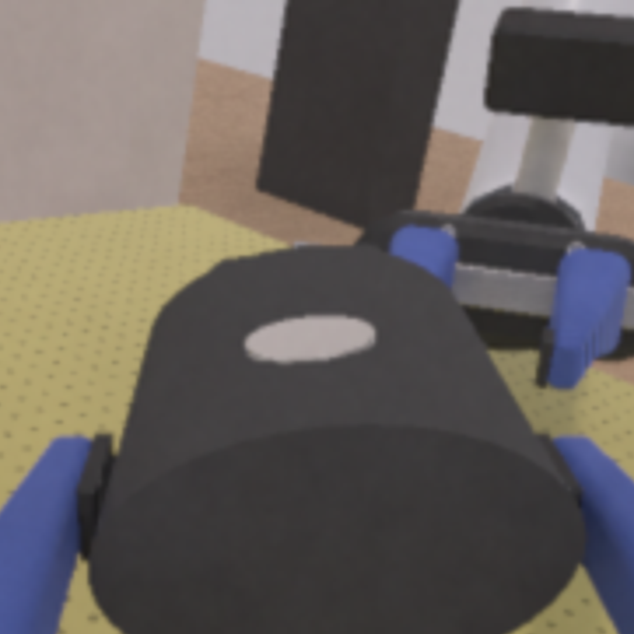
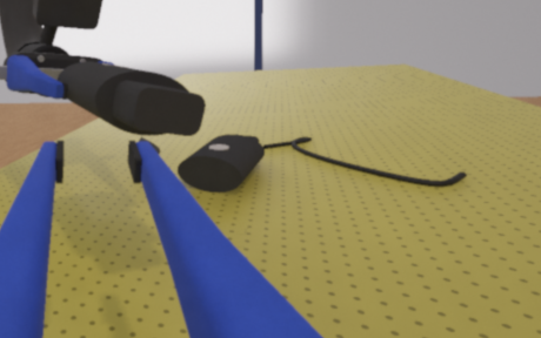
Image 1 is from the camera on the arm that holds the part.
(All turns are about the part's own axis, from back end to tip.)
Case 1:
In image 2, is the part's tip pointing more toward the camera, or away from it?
toward
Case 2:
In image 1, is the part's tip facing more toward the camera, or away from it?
away
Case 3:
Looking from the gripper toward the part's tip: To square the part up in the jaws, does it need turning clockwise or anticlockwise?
clockwise
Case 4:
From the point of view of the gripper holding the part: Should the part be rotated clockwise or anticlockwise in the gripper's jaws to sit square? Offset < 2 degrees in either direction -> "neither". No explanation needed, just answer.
clockwise
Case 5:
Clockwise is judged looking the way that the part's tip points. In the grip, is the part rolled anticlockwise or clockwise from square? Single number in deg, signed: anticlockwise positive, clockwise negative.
6.0
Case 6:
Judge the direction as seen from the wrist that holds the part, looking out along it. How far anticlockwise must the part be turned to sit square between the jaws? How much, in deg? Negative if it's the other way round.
-6.0
